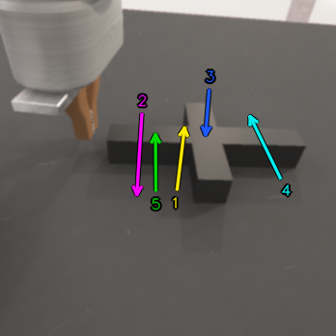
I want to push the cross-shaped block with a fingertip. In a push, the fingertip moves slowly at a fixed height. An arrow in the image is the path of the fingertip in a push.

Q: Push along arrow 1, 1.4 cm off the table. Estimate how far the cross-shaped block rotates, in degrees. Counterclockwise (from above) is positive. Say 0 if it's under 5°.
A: -26
